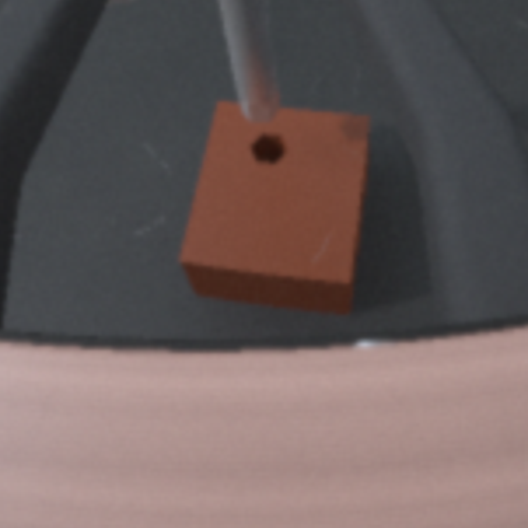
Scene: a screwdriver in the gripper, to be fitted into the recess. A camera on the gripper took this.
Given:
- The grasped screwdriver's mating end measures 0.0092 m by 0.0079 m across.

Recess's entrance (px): (269, 148)
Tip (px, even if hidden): (261, 109)
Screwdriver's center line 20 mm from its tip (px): (253, 62)
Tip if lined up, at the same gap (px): (261, 107)
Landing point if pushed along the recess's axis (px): (268, 151)
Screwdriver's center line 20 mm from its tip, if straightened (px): (253, 62)
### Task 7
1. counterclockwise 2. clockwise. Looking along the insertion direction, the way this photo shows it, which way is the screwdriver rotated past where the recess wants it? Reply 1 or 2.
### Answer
1
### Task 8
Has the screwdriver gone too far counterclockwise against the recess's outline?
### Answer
Yes
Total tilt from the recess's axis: 0 degrees
